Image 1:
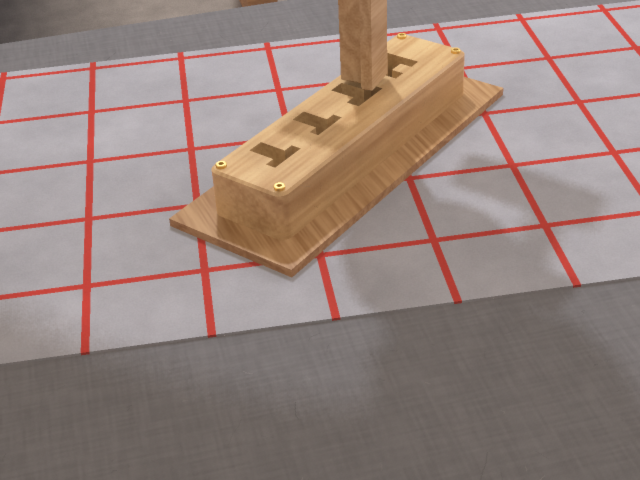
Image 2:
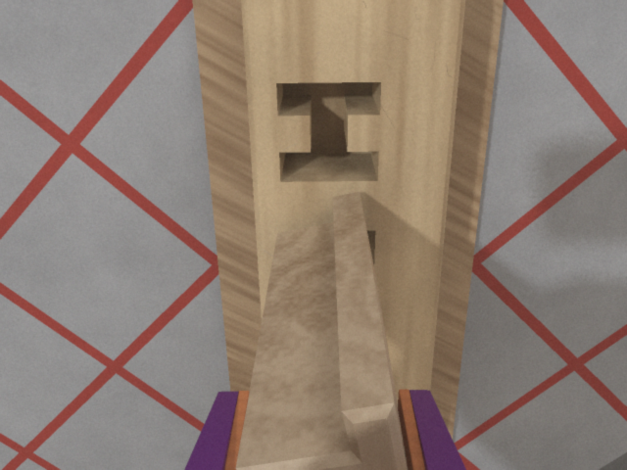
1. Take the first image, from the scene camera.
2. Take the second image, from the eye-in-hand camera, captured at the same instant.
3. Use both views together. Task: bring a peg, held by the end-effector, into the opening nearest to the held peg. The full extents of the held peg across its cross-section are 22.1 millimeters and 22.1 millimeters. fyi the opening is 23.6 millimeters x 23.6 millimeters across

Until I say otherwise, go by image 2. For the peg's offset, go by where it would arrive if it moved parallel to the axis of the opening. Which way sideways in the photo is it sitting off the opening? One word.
left
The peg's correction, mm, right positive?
1.2 mm
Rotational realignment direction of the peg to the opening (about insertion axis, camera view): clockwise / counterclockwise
clockwise
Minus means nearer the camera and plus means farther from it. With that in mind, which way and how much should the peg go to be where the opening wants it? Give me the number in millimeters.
+10.5 mm
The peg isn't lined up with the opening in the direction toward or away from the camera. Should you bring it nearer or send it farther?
Farther
